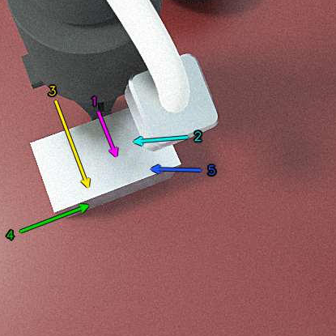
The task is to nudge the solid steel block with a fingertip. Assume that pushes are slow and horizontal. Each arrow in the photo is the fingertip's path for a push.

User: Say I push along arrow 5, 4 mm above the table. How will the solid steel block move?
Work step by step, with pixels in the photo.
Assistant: The push goes from (200, 170) to (152, 169).
In the photo, it goes mostly left.
The center of mass is at (105, 162). Projected to the push's height, it's at (106, 167).
The push's line passes through the center of mass.
Pushing left, through the center of mass, slides it with almost no turn.
Answer: It slides along with almost no turn.
